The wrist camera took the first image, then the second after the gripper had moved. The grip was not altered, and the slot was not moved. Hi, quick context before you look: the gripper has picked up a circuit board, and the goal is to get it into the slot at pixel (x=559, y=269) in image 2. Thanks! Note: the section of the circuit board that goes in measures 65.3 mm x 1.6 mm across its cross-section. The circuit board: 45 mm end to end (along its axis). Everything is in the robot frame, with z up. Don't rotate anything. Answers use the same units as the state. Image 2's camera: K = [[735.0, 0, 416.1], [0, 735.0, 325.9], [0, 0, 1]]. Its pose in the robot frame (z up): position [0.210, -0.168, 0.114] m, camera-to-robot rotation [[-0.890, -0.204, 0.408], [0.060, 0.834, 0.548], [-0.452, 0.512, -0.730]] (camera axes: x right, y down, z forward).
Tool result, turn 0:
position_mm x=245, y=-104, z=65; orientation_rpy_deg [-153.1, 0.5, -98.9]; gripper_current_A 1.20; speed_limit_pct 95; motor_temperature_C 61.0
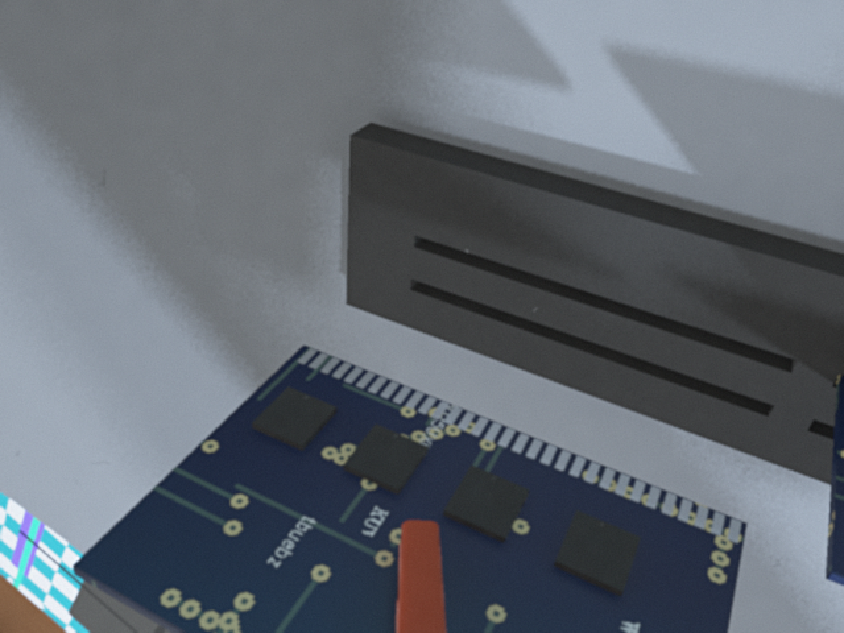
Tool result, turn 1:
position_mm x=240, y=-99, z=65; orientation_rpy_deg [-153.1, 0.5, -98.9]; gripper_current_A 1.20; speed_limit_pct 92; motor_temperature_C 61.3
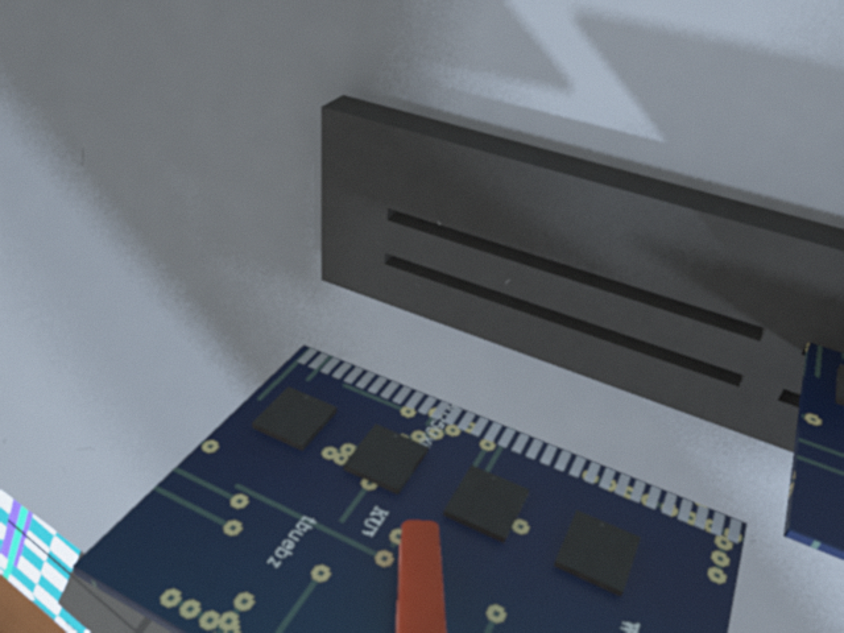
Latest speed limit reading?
92%
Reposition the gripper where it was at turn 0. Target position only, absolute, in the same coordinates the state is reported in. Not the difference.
x=245, y=-104, z=65
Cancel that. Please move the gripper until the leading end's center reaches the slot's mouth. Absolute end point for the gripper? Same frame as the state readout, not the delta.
x=243, y=-106, z=31
